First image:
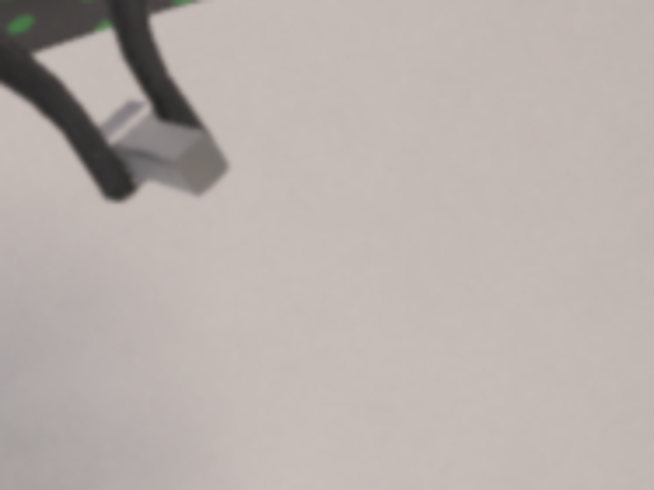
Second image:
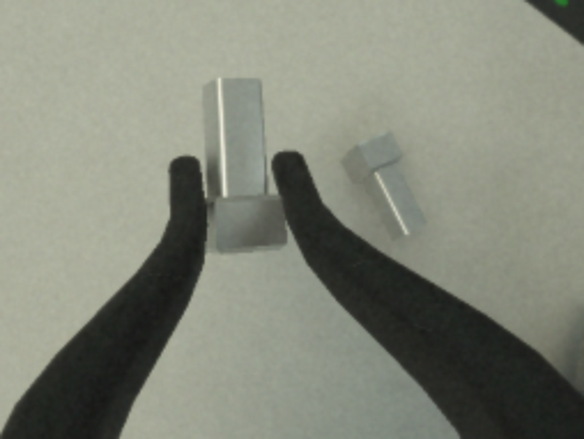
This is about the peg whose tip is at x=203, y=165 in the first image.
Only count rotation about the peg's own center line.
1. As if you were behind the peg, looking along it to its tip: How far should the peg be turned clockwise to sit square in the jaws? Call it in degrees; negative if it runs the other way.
-15
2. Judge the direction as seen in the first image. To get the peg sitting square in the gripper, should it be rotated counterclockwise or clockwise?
Clockwise
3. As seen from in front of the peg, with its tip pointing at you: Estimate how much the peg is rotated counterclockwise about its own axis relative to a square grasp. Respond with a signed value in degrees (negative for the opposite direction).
15
